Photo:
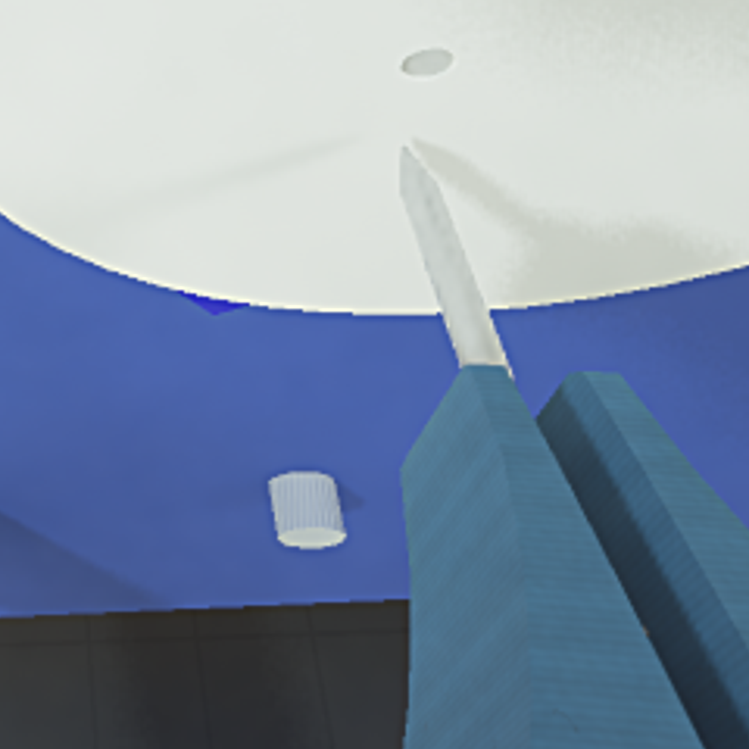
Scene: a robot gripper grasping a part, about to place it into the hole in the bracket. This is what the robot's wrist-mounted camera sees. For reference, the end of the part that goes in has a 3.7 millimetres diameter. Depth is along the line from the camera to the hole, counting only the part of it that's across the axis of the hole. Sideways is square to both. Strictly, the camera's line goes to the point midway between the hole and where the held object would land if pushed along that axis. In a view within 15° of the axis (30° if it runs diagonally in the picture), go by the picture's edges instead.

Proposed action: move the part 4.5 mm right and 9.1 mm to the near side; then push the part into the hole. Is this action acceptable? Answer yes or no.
No. Tilt the part's rear end 3° left and 7° to the far side, pivoting on its tip. Then make that move, and guide it straight in.

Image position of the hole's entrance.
[428, 65]

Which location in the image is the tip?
[403, 147]

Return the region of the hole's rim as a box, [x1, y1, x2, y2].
[402, 50, 454, 79]

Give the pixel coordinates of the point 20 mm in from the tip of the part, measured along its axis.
[466, 318]

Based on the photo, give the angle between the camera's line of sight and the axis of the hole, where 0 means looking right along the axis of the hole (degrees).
56°

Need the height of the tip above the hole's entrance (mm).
2.8 mm

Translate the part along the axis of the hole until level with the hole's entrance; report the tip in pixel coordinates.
[396, 124]

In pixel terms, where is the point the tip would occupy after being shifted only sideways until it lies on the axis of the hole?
[436, 88]
